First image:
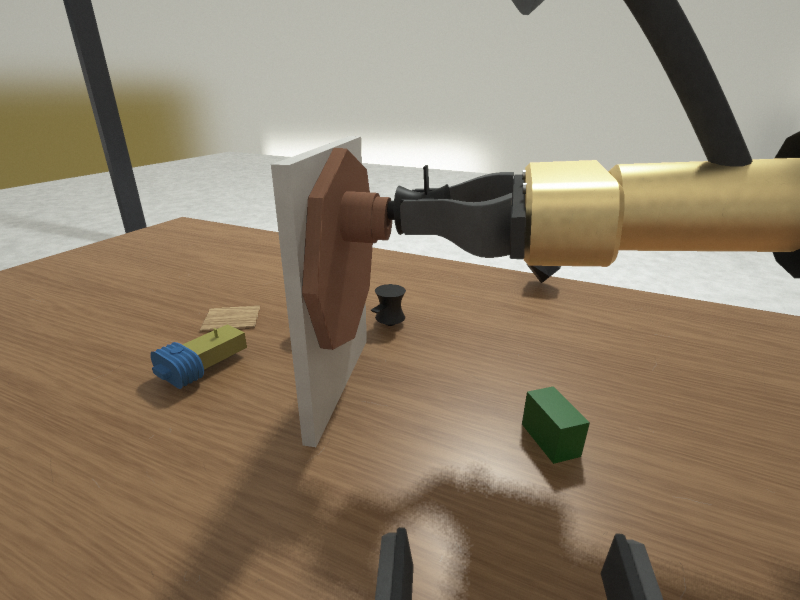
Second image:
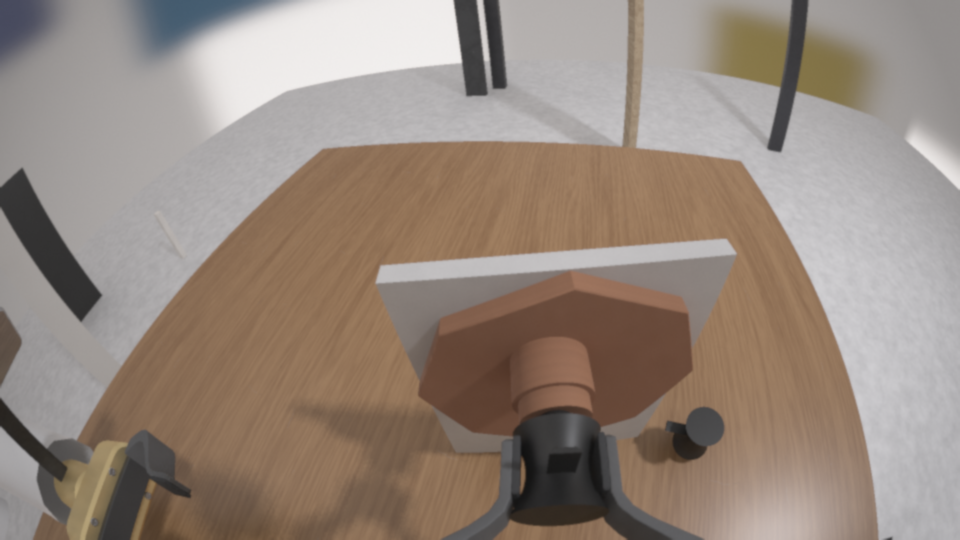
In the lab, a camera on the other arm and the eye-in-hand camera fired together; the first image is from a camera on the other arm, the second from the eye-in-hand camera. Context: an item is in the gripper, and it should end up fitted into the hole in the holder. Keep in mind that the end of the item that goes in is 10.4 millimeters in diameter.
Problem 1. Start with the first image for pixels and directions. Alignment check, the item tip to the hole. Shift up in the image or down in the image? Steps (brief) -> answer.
Leading end at [389, 210], hole at [388, 219]
Gap along the axis ≈ 0.7 mm
Pushed straight in, it lands at [388, 210]
Its miss has a component of 8.6 px up in the image
Scale that way ≈ 1.87 px/mm
Offset = 8.6 / 1.87 = 4.6 mm
So: Down

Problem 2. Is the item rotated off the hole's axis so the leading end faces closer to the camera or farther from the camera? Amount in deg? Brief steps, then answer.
If it were straight, the item would be seen about 79° from end-on
It's seen about 74° from end-on
Its rear end leans 79 - 74 = 5° closer to the camera, so its leading end points farther from the camera
So: Farther, 5 degrees

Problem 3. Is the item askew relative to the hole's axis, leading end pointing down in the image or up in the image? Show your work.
Leading end at [389, 210]
10 mm back along its center line: [407, 210]
If it were straight, that would be at [407, 211]
The difference has a component of 1.2 px up in the image
At about 1.9 px/mm, that's 1.2 / 1.9 = 0.6 mm
Its rear end leans asin(0.6 / 10) = 3° that way, so its leading end points down in the image
So: Down

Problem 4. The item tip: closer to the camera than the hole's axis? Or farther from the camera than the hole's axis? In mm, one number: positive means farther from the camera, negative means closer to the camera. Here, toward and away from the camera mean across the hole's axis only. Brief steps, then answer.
The first image: leading end at [389, 210], hole at [388, 219]
The second image: leading end at [556, 417], hole at [556, 421]
Let g be the gap along the axis, d the offset away from the first image's camera, and s the offset downward in the first image
s ≈ -4.6 mm
In the first image it looks 0.3 mm out along the axis: 0.98 g + 0.19 d = 0.3
In the second image it looks 0.1 mm across the axis (right is positive): 0.93 d - 0.37 s = 0.1
Solving: g = 0.6 mm, d = -1.7 mm
So: -1.7
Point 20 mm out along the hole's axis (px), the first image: [424, 221]
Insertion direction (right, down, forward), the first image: [-0.98, -0.09, 0.16]
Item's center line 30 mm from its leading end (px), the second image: [559, 512]
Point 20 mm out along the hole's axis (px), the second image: [562, 481]
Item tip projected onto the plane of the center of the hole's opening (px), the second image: [555, 415]

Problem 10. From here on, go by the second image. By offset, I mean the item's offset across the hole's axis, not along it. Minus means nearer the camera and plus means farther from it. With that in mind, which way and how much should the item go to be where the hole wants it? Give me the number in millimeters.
+4.9 mm

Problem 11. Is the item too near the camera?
Yes
